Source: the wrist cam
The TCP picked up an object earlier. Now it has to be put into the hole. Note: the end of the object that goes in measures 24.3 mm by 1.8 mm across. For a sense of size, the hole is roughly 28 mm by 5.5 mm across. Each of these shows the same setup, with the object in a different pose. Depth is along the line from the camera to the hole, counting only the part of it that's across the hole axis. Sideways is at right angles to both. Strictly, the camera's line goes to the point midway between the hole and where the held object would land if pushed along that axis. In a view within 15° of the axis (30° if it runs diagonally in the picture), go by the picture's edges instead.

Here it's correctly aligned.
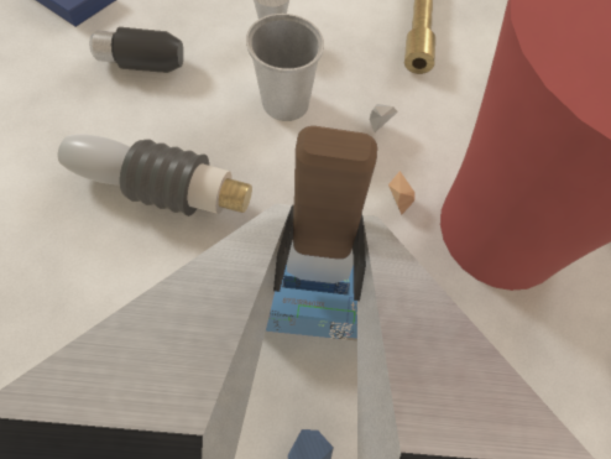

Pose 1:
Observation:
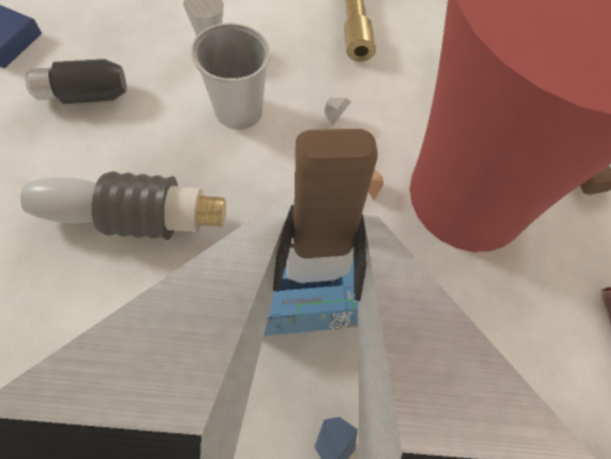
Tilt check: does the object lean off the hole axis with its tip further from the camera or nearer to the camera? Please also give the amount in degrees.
0°
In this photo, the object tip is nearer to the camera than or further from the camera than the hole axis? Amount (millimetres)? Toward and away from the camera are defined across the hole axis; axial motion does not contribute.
nearer, 3.5 mm

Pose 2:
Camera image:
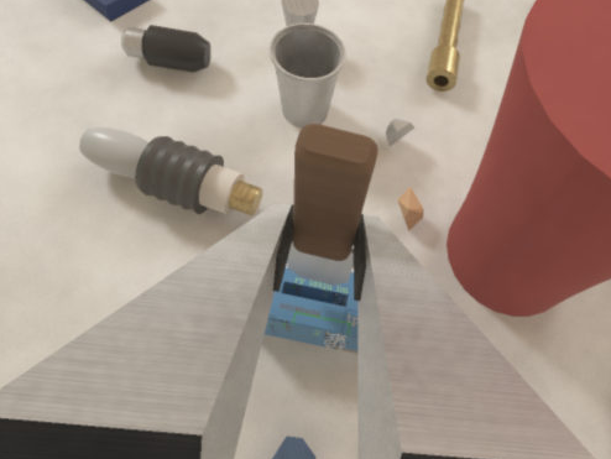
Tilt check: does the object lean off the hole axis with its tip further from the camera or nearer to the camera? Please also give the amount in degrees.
0°
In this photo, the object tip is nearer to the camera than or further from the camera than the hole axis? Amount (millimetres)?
further, 2.6 mm

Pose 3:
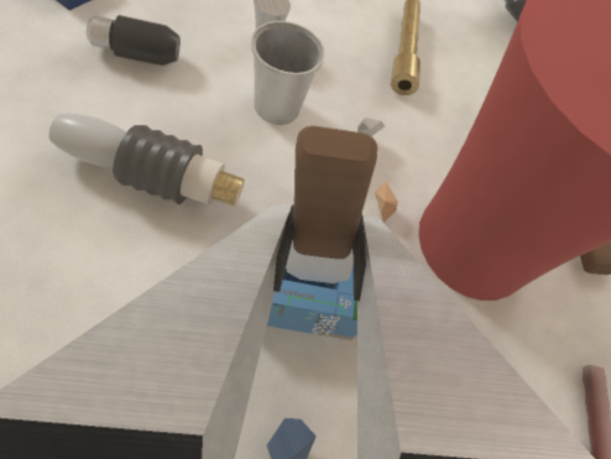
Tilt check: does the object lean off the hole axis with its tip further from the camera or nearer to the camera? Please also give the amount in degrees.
further, 6°
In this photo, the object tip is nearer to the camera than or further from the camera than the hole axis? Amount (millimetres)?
nearer, 4.4 mm
